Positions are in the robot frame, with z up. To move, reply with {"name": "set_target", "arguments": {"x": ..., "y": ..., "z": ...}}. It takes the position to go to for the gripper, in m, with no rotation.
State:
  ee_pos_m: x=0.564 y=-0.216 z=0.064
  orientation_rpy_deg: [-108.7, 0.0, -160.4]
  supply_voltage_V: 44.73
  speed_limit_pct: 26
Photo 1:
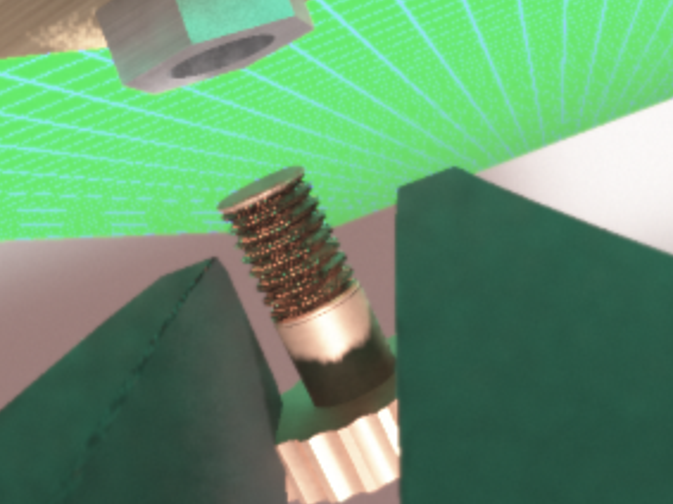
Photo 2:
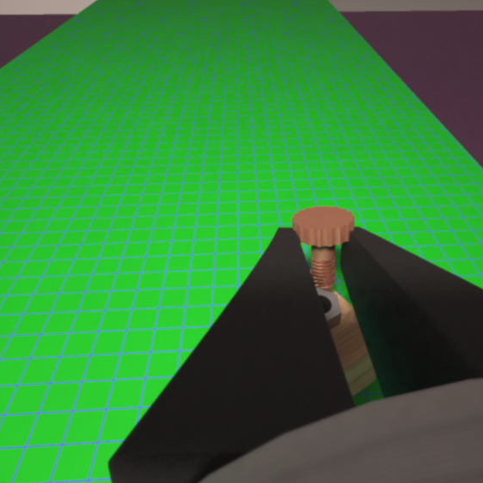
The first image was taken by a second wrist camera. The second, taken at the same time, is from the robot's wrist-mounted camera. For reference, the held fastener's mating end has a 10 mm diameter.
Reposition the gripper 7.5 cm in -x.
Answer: {"name": "set_target", "arguments": {"x": 0.489, "y": -0.216, "z": 0.064}}

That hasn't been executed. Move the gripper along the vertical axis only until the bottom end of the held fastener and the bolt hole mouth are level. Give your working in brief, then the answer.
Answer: Now at x=0.564 y=-0.216 z=0.064
Move by x=0.000 y=0.000 z=-0.013
x: 0.564 + 0.000 = 0.564
y: -0.216 + 0.000 = -0.216
z: 0.064 - 0.013 = 0.051
So: {"name": "set_target", "arguments": {"x": 0.564, "y": -0.216, "z": 0.051}}
